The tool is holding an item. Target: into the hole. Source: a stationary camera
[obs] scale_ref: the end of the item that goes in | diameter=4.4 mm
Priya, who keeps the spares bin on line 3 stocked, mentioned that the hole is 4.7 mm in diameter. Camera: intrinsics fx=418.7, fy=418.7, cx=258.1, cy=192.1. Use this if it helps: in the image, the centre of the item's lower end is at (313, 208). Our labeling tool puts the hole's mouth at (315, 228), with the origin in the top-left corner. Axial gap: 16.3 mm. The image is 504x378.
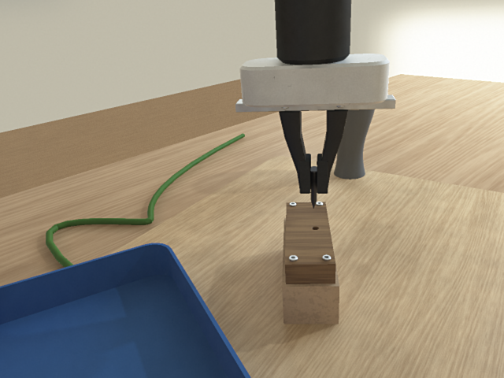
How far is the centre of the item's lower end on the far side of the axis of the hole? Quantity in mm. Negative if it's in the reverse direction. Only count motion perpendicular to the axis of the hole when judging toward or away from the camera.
0.8

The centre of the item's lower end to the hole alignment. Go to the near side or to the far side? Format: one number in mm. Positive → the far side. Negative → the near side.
-0.8

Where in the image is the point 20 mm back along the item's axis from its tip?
(314, 183)

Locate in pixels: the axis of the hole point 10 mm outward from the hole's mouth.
(315, 216)

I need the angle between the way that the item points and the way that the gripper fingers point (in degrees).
1

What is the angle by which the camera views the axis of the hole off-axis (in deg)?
60

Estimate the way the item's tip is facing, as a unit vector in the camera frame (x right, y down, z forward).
[0.05, 0.90, 0.42]

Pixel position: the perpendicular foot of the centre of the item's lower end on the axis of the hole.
(315, 208)

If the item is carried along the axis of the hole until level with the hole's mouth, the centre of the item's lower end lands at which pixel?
(313, 227)

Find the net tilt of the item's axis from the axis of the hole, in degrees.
1
